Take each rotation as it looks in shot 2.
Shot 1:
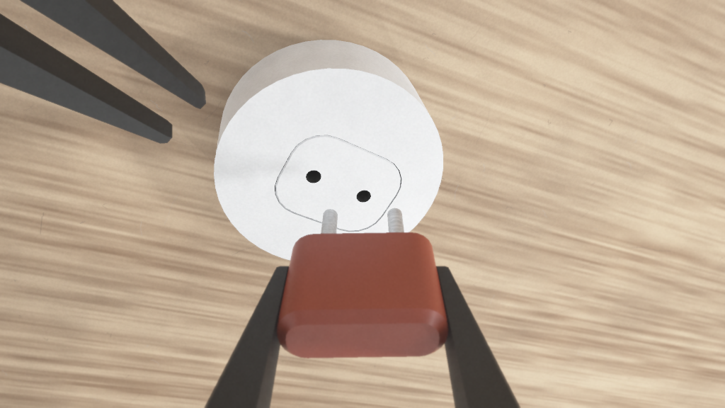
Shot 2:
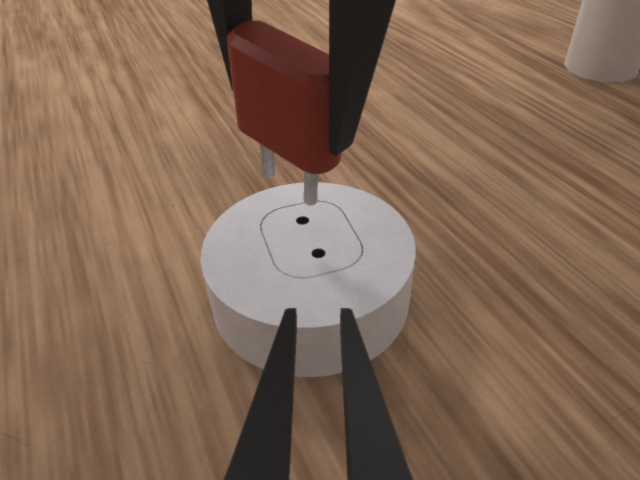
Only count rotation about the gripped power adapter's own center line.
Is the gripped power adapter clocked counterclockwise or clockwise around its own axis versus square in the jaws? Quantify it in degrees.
Counterclockwise, 1.1 degrees
